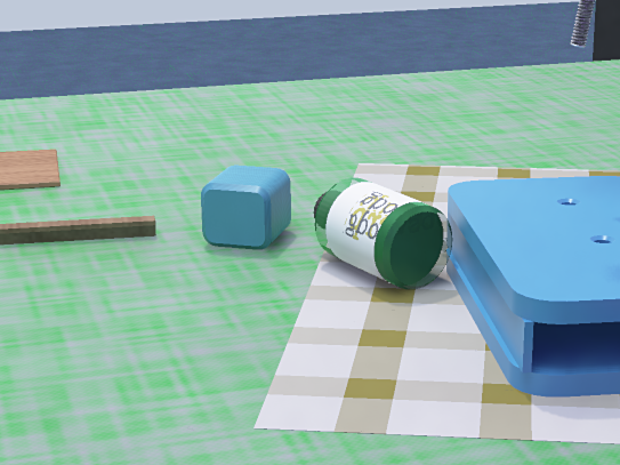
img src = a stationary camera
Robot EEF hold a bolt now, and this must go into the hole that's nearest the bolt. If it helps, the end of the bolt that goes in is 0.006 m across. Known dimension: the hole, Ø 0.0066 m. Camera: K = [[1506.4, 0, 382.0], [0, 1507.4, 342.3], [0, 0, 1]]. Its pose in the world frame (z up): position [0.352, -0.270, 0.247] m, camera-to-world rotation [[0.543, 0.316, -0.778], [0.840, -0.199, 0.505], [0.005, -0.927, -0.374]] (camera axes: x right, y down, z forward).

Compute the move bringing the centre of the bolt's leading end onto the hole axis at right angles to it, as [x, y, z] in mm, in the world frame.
[2.1, -2.3, 0.0]

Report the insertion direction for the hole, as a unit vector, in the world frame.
[0.00, 0.00, -1.00]

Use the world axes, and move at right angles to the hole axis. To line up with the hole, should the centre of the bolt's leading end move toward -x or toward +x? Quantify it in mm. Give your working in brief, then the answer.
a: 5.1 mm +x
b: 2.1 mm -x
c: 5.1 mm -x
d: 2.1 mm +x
Move to the right ≈ -0.4 mm, along [0.65, 0.76, 0.00]
Move further from the camera ≈ -3.1 mm, along [-0.76, 0.65, 0.00]
x: -0.4 × 0.65 + -3.1 × -0.76 = 2.1 mm
Answer: d

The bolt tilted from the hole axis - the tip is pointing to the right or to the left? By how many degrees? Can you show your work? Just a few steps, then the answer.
Tip at (577, 45)
10 mm back along its center line: (583, 19)
If it were straight, that would be at (579, 18)
The difference has a component of 4.2 px to the right
At about 2.7 px/mm, that's 4.2 / 2.7 = 1.6 mm
Its rear end leans asin(1.6 / 10) = 9° that way, so its tip points to the left
Answer: 9° left

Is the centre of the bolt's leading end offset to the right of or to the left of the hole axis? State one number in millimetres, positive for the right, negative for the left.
0.4

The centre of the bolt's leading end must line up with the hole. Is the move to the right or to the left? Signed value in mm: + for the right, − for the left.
-0.4

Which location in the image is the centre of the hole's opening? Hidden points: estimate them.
(568, 201)

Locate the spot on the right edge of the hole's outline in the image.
(577, 202)

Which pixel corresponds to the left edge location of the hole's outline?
(560, 201)

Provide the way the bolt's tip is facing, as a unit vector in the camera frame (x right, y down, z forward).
[-0.15, 0.90, 0.41]

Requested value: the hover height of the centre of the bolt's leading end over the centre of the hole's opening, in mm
60.1

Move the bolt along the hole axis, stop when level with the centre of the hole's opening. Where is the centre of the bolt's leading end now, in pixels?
(569, 199)
